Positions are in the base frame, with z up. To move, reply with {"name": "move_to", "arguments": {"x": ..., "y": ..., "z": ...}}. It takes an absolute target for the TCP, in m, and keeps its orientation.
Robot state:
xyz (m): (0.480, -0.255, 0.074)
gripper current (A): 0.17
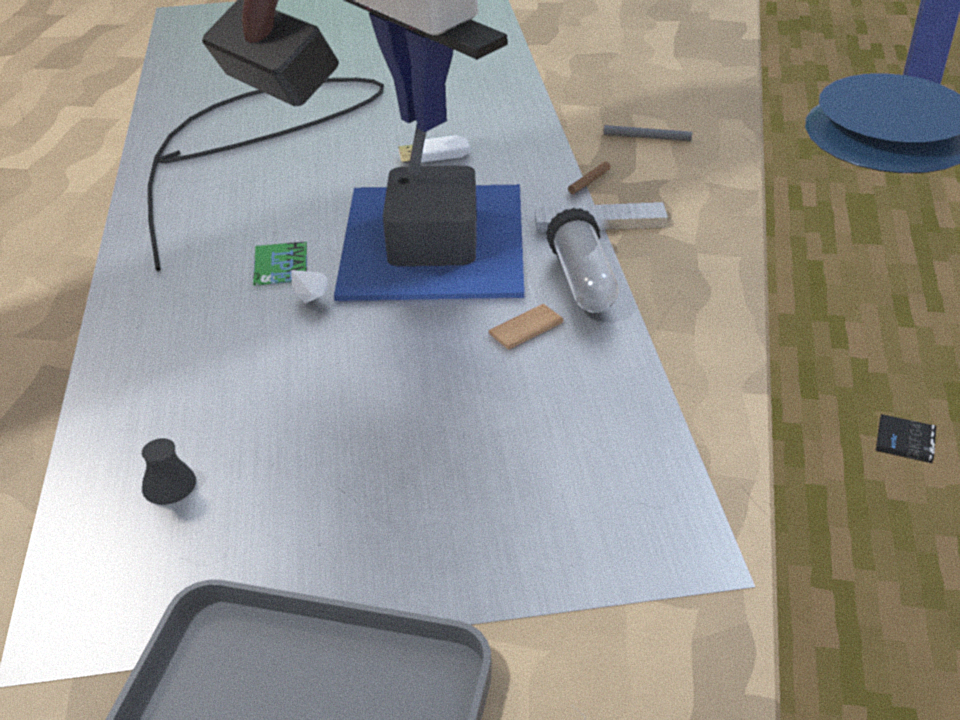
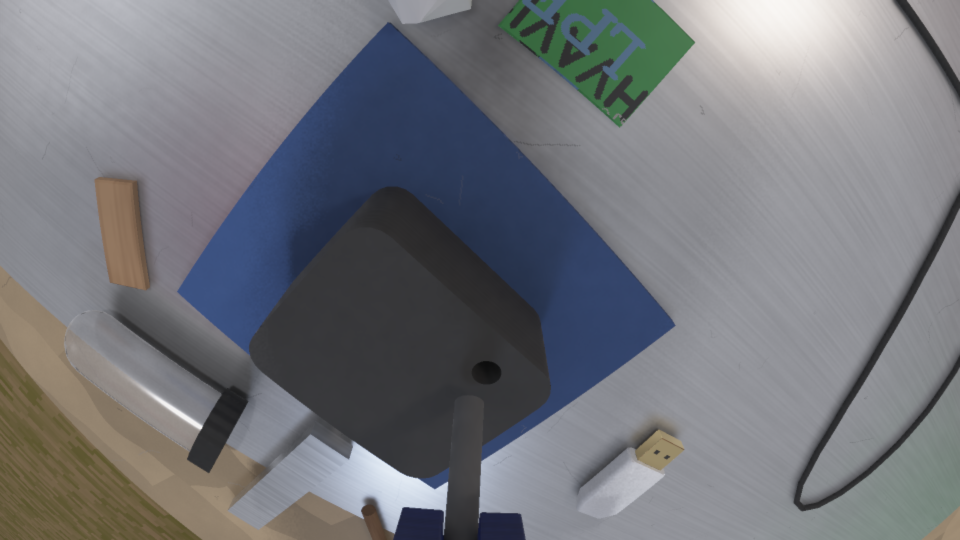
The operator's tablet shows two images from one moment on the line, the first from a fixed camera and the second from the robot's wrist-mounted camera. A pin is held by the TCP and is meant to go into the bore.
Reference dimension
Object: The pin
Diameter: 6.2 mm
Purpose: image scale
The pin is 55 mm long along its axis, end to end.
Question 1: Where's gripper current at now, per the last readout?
0.17 A
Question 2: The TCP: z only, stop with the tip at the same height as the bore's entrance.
{"name": "move_to", "arguments": {"x": 0.480, "y": -0.255, "z": 0.069}}
